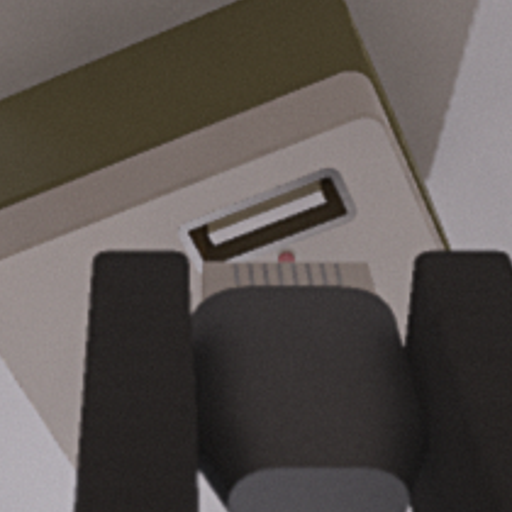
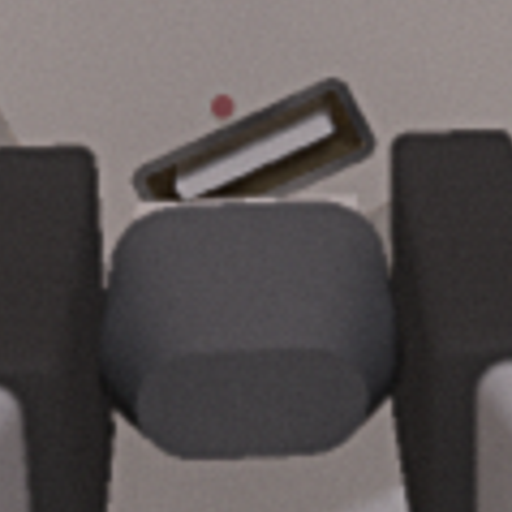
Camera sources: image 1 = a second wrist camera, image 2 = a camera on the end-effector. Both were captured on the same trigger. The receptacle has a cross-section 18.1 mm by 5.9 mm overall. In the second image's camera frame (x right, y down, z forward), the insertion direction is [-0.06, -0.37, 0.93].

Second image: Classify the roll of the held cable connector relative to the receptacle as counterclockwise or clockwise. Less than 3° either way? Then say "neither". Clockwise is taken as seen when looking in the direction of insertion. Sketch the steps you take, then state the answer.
Across its leading end, its midline runs from (135, 234) to (358, 225)
Matched to the receptacle, that would run from (148, 276) to (347, 182)
So it's rolled about 25° clockwise
So: Clockwise
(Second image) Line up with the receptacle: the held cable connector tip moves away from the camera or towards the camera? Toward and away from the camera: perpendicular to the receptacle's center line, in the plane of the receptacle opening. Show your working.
The second image: leading end at (247, 229), receptacle at (254, 162)
The first image: leading end at (284, 281), receptacle at (267, 222)
Let g be the gap along the axis, d the offset away from the second image's camera, and s the offset to the right in the second image
s ≈ -0.5 mm
In the second image it looks 5.3 mm out along the axis: 0.39 g + 0.92 d = 5.3
In the first image it looks 6.4 mm out along the axis: 0.59 g - 0.79 d - 0.17 s = 6.4
Solving: g = 11.7 mm, d = 0.8 mm
So: Towards
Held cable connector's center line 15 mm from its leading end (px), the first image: (300, 384)
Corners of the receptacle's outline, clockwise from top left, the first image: (186, 230), (330, 174), (348, 213), (206, 268)
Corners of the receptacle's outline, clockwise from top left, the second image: (142, 178), (334, 88), (365, 146), (175, 234)
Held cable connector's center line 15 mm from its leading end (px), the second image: (249, 313)
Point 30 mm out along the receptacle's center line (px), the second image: (254, 326)
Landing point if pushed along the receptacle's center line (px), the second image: (247, 171)
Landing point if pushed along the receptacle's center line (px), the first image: (272, 216)
